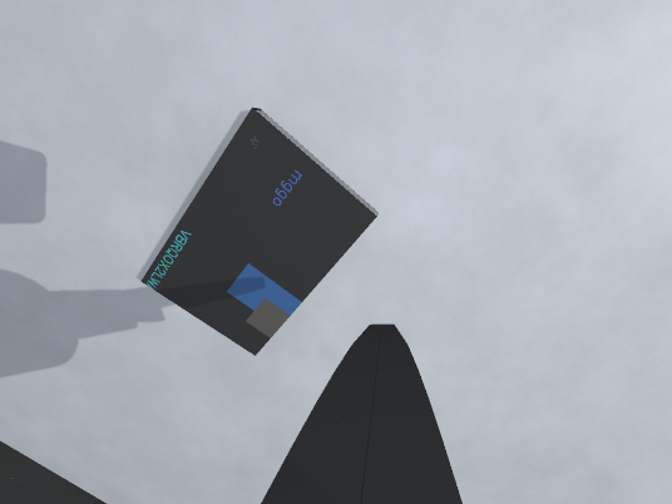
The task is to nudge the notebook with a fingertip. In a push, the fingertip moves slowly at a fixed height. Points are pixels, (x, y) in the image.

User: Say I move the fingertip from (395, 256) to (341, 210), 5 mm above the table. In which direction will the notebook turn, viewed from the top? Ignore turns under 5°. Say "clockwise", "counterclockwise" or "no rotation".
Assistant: counterclockwise
